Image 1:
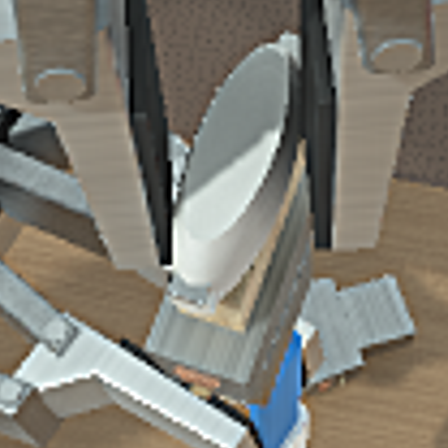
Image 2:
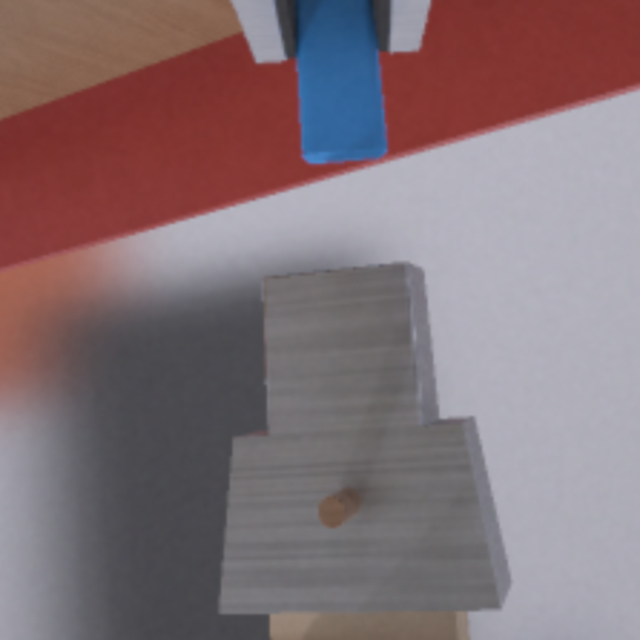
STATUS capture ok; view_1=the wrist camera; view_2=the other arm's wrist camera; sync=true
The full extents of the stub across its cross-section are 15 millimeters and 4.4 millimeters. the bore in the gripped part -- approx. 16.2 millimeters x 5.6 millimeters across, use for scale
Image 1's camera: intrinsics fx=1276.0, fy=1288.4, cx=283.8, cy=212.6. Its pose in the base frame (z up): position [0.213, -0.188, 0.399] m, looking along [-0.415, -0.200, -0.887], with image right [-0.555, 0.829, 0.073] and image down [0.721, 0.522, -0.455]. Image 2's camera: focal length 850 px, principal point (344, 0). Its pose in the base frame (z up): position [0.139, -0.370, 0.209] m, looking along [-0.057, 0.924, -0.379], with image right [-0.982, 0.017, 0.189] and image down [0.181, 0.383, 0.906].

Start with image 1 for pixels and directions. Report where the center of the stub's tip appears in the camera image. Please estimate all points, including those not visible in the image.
(274, 362)
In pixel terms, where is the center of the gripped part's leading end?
(253, 329)
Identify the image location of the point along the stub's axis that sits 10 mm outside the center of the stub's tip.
(273, 347)
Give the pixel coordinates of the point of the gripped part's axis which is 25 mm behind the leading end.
(248, 281)
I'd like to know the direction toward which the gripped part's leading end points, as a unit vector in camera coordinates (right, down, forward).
[0.00, 0.38, 0.93]
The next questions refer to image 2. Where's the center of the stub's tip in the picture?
(345, 159)
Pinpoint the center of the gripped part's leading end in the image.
(344, 272)
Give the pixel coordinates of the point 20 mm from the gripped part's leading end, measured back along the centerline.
(354, 409)
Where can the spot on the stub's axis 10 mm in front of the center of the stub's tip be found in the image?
(350, 218)
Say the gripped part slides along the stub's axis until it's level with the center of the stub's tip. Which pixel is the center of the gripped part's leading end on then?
(336, 156)
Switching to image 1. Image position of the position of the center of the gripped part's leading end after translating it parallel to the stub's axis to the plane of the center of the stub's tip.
(255, 360)
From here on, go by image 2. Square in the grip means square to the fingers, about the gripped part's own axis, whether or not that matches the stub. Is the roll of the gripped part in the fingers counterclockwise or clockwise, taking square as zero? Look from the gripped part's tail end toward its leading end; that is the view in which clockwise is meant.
Clockwise
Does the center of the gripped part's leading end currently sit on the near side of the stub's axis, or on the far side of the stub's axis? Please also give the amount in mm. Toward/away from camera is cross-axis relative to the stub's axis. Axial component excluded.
3.1 mm to the near side
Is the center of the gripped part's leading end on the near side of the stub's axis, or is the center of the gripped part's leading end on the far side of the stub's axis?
Near side
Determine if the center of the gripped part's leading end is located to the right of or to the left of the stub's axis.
Left
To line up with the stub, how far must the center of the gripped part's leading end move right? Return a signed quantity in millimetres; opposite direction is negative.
1.6
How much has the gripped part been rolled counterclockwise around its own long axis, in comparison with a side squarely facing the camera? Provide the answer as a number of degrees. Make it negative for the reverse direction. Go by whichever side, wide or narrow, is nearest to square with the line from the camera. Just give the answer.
16
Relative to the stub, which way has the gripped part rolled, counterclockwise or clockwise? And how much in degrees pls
15° counterclockwise
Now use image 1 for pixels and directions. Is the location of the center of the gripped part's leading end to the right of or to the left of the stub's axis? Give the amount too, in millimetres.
3.4 mm left
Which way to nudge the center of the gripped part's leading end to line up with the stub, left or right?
Right
